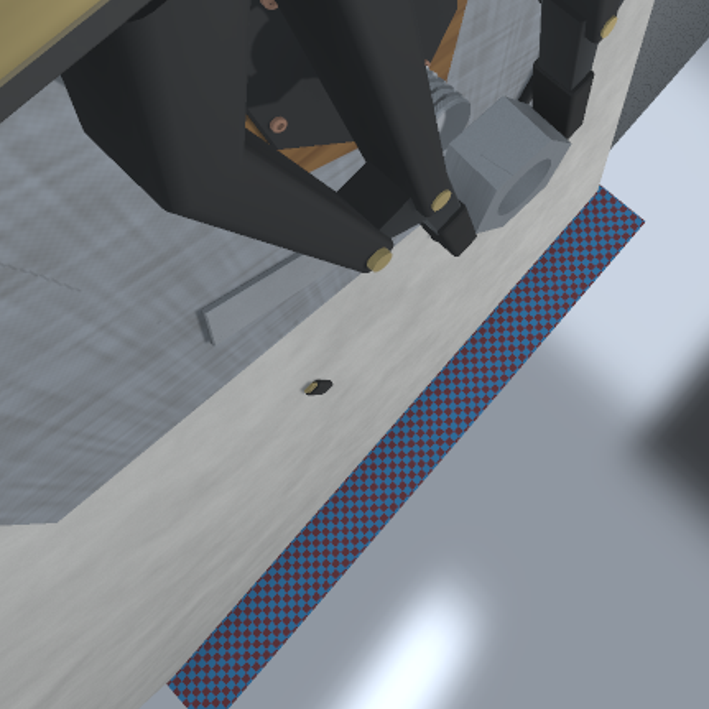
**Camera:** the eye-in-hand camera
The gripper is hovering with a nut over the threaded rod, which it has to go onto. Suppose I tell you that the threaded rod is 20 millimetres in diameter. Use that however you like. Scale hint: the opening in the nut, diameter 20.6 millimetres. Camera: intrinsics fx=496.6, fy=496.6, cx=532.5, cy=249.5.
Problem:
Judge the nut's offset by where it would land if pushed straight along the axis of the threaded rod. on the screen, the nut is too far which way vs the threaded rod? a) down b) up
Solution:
b
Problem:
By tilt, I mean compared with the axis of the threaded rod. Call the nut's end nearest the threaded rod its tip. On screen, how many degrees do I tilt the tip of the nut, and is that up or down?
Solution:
4°, down
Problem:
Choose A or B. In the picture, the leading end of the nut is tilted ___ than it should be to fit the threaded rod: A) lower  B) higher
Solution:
B
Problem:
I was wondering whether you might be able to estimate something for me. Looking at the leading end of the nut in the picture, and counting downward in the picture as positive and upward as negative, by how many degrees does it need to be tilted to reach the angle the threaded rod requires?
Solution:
+4°
